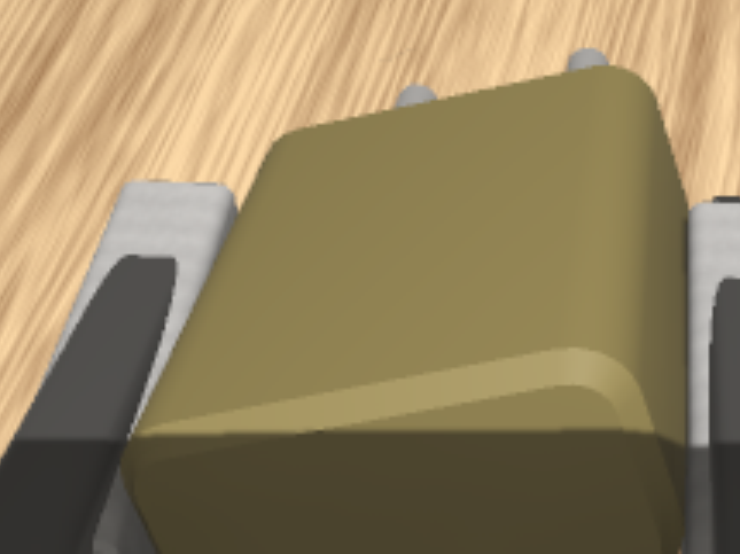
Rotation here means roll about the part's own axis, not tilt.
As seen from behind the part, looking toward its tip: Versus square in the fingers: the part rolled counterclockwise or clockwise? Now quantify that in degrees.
counterclockwise, 17 degrees

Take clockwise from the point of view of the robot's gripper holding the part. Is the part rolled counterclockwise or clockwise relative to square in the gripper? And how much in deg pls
counterclockwise, 17 degrees

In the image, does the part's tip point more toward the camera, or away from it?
away

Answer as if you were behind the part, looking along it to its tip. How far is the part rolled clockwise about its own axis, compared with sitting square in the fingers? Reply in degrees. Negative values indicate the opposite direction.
-17

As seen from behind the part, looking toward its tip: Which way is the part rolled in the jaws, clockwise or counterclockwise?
counterclockwise
